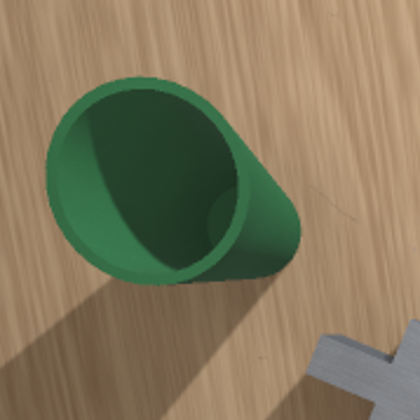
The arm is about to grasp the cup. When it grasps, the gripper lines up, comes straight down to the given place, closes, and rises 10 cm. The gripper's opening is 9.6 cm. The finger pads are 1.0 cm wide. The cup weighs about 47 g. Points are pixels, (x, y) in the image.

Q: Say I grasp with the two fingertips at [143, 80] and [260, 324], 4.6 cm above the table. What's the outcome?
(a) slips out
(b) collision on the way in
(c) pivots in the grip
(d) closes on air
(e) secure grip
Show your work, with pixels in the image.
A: Way in: clear.
The fingers overlap it by 4.1 cm from their tips.
Width at the pads: 5.8 cm
Once gripped, the pads press on it about 5° from head-on.
Weight: about 47 g
Center of mass: [211, 211], 0.1 cm horizontally from the middle of where it's gripped
The pads can hold that.
Answer: e
